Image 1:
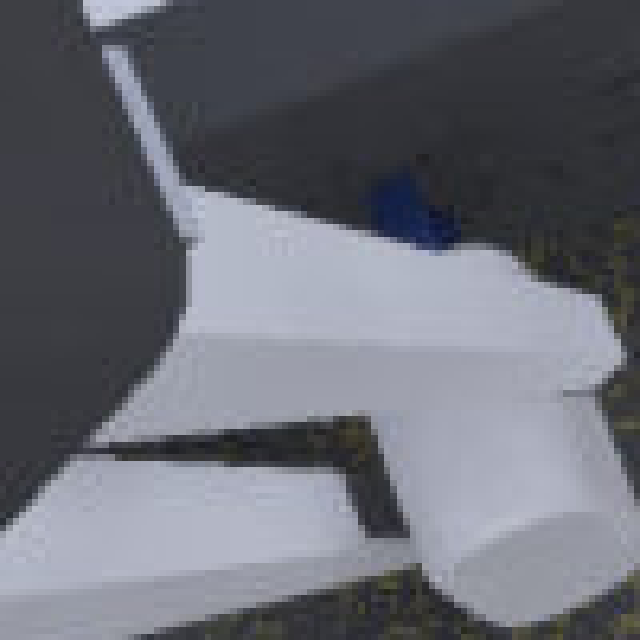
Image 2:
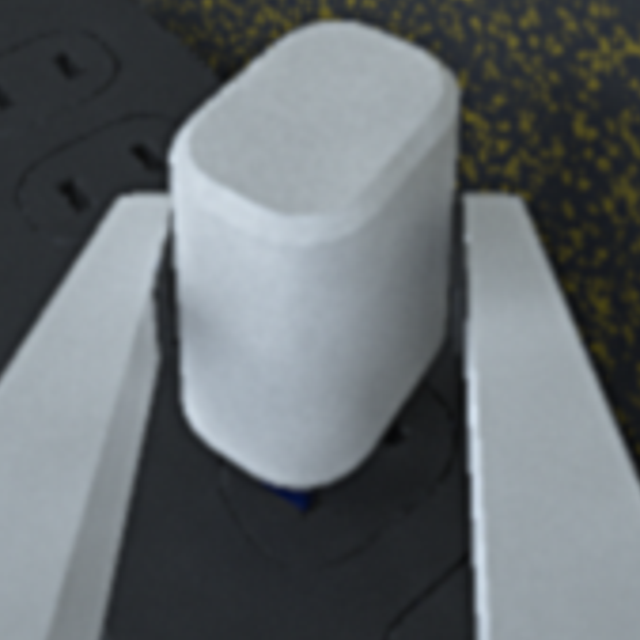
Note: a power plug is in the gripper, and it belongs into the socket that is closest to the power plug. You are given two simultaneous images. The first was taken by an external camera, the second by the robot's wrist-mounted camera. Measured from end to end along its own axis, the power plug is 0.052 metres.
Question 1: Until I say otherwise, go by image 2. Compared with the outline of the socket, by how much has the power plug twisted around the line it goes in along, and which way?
Anticlockwise, 19°.

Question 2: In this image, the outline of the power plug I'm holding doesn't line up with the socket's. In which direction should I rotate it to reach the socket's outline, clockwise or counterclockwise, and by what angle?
Clockwise, 19°.

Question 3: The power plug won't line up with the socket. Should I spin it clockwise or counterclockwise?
Spin it 19° clockwise.

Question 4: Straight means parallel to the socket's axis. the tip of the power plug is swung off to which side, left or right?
left

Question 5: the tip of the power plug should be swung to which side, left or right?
right

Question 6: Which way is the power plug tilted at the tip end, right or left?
Left

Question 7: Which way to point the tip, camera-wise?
Toward the camera.

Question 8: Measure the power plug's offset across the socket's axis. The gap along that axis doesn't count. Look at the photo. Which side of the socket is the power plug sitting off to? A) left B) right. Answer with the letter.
A

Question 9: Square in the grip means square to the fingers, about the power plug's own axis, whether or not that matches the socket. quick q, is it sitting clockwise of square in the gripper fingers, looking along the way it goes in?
yes

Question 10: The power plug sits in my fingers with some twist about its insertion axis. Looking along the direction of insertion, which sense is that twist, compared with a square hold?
Clockwise

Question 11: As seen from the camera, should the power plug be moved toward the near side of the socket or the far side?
far

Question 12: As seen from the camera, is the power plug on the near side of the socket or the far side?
near

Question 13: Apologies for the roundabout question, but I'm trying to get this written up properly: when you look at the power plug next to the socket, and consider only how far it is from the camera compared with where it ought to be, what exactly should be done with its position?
Move it farther from the camera
